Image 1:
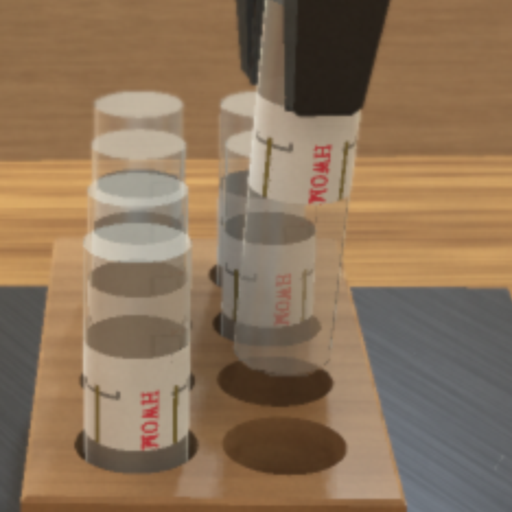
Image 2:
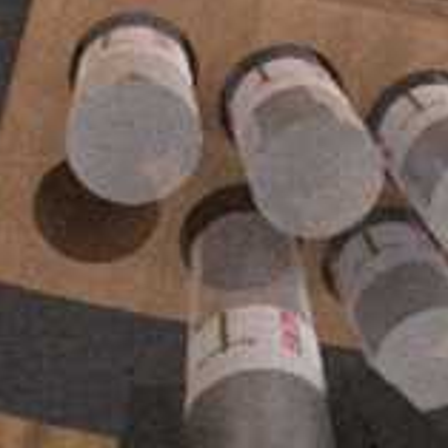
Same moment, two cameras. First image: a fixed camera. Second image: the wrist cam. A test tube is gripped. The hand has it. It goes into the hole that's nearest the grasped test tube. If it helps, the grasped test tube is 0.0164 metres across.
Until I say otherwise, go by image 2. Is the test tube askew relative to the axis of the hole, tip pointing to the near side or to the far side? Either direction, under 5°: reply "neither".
neither
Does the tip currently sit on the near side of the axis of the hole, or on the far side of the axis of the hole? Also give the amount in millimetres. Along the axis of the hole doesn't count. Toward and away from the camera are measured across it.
Far side, 1 mm
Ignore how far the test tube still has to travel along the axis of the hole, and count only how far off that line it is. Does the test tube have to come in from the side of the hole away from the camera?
Yes
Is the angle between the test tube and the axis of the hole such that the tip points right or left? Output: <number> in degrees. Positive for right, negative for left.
4
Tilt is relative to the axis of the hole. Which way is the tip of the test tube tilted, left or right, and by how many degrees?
Right, 4 degrees
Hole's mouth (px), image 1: (274, 380)
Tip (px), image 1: (281, 355)
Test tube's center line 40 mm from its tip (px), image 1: (305, 133)
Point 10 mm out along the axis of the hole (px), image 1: (276, 327)
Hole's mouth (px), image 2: (241, 238)
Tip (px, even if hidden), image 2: (244, 255)
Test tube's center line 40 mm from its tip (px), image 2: (255, 394)
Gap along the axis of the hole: 4 mm
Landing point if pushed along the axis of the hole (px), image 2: (242, 244)
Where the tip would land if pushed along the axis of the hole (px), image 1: (280, 379)
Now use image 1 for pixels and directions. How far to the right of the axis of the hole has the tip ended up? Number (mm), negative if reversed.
1
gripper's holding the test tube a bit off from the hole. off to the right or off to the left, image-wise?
to the right
